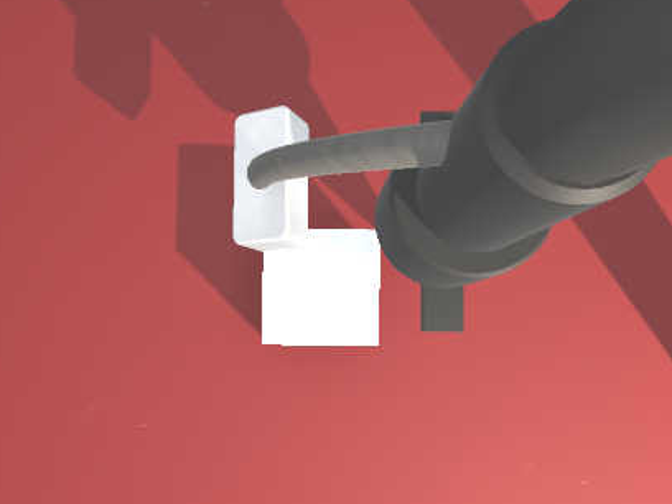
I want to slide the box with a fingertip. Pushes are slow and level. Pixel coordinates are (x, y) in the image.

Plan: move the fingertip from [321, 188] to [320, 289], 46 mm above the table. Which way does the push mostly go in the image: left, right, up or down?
down

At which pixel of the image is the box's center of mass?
[319, 290]

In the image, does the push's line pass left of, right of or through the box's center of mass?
Through it

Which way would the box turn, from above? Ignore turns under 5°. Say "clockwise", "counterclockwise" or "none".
none
